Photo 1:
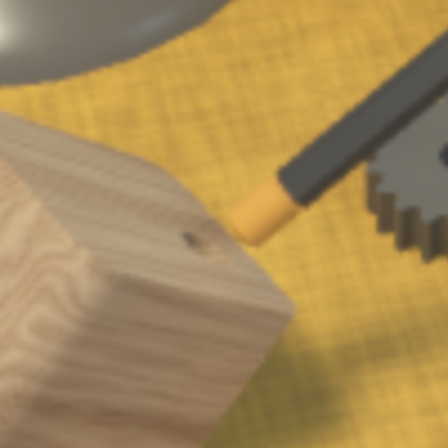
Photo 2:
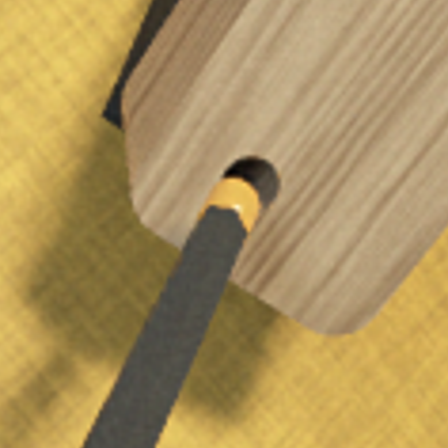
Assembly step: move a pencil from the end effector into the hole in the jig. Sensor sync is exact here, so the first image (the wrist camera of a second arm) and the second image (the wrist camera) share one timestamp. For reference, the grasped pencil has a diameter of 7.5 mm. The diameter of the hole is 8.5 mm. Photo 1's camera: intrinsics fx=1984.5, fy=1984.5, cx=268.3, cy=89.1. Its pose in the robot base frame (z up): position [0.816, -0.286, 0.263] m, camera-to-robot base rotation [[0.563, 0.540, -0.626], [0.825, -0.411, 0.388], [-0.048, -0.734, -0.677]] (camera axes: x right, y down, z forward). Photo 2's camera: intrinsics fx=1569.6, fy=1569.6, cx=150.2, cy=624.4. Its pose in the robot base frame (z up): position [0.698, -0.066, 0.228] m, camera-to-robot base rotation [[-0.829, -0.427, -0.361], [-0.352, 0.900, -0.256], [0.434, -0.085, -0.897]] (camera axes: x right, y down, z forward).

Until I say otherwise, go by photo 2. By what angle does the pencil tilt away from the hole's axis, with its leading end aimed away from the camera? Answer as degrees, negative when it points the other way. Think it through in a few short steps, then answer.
Leading end at (234, 202)
50 mm back along its center line: (161, 355)
If it were straight, that would be at (273, 363)
The difference has a component of 31.0 px nearer to the camera
At about 7.83 px/mm, that's 31.0 / 7.83 = 4.0 mm
Its tail end leans asin(4.0 / 50) = 5° that way, so its leading end points further from the camera
Final answer: +5
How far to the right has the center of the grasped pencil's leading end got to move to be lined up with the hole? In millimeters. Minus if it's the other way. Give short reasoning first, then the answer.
Leading end at (234, 202), hole at (249, 186)
Gap along the axis ≈ 5.2 mm
Pushed straight in, it lands at (230, 188)
Its miss has a component of 19.0 px to the left
Scale that way ≈ 7.03 px/mm
Offset = 19.0 / 7.03 = 2.7 mm
Final answer: +2.7
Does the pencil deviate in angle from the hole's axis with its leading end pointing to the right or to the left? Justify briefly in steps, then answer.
Leading end at (234, 202)
50 mm back along its center line: (161, 355)
If it were straight, that would be at (273, 363)
The difference has a component of 105.8 px to the left
At about 8.7 px/mm, that's 105.8 / 8.7 = 12.2 mm
Its tail end leans asin(12.2 / 50) = 14° that way, so its leading end points to the right
Final answer: right
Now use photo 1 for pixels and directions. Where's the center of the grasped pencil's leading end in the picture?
(239, 232)
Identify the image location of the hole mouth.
(206, 249)
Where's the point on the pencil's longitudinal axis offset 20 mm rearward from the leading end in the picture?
(337, 151)
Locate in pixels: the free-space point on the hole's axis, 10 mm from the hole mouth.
(242, 197)
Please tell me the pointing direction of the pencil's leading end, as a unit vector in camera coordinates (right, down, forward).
[-0.75, 0.63, 0.22]
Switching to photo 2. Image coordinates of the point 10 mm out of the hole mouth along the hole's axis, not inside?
(256, 212)
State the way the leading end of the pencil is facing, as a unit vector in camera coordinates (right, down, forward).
[0.21, -0.57, 0.80]
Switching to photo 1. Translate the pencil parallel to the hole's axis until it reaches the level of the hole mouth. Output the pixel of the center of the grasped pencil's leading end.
(220, 259)
